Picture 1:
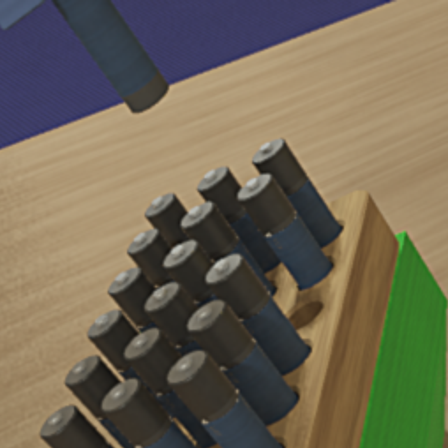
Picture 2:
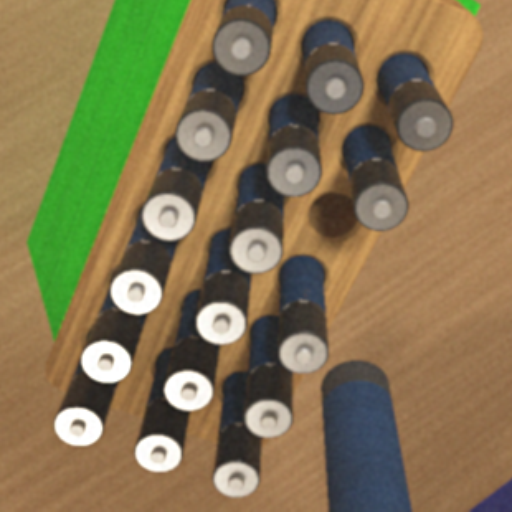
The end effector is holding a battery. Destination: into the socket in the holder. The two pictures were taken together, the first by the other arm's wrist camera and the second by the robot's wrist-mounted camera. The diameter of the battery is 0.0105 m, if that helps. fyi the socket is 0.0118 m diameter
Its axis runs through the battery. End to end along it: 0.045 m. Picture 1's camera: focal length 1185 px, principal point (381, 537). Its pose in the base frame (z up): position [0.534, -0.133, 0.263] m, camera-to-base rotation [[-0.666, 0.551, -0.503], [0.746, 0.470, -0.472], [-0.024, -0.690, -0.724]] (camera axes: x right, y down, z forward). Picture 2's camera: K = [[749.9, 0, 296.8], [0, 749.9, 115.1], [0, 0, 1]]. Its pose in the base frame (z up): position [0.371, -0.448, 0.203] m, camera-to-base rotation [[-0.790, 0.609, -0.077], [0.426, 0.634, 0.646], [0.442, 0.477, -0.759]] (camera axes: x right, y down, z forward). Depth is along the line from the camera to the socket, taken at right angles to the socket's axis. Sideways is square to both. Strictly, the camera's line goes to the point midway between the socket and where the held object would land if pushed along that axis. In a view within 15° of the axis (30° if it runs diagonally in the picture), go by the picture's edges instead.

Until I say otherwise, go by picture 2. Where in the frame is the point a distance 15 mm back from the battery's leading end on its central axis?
(364, 464)
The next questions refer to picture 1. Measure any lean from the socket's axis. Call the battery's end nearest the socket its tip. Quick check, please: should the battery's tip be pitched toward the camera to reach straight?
Yes
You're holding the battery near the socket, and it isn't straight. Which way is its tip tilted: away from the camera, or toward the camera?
away
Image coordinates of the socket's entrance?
(302, 313)
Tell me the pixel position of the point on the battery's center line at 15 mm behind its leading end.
(110, 41)
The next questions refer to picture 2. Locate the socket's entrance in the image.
(333, 217)
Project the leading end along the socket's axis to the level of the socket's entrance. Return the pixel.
(333, 203)
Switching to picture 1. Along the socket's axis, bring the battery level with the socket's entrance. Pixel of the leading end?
(299, 308)
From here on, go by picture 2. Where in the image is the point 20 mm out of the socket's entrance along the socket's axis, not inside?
(338, 261)
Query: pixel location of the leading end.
(354, 385)
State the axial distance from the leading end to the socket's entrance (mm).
62
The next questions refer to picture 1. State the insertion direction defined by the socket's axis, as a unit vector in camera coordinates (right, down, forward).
[0.49, 0.64, 0.59]
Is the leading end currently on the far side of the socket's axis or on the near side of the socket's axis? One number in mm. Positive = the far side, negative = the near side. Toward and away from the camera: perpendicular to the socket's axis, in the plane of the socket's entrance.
4
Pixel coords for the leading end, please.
(151, 100)
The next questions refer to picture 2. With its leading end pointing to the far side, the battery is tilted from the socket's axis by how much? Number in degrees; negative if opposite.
-3
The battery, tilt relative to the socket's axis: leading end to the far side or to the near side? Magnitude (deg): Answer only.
3 degrees to the near side
